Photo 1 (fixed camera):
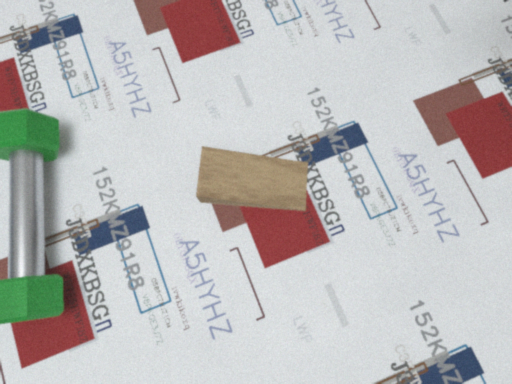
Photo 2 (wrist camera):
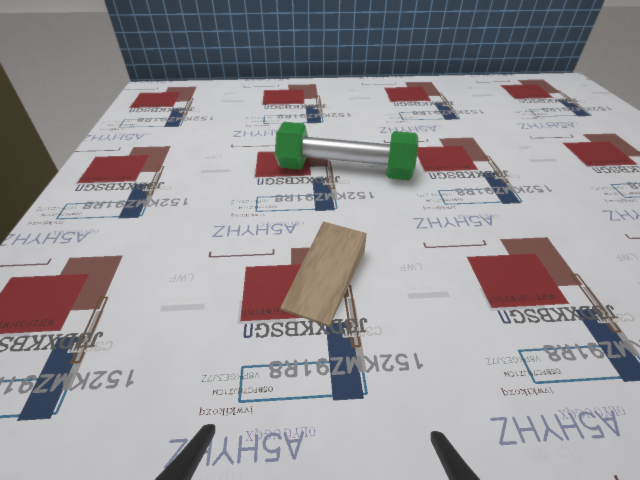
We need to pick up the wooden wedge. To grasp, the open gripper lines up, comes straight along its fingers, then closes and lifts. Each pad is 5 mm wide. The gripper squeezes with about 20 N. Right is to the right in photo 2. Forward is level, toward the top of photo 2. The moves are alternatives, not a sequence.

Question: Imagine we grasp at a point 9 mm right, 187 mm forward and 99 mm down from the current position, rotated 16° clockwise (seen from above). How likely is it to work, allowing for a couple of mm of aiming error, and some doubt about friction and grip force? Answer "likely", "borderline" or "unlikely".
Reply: borderline

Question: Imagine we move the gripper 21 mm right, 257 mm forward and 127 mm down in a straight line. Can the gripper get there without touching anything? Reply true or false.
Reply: false

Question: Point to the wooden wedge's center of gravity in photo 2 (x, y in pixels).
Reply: (330, 263)

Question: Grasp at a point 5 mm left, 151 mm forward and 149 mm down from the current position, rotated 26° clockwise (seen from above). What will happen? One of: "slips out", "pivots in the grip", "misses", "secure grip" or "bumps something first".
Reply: bumps something first

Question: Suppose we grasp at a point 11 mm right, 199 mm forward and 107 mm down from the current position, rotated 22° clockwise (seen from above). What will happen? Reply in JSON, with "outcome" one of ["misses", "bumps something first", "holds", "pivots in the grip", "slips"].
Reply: {"outcome": "holds"}

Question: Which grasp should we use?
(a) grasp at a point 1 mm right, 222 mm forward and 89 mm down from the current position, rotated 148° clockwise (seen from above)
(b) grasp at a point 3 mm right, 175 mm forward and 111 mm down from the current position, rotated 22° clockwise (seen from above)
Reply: (b)

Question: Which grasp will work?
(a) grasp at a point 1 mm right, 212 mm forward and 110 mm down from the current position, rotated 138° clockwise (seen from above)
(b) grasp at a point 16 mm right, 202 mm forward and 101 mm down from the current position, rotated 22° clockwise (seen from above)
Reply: (b)

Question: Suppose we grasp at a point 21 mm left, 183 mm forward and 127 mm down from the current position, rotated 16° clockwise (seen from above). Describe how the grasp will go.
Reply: A finger hits the wooden wedge on the way in.

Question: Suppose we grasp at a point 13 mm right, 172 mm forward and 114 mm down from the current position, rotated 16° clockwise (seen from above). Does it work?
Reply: Yes
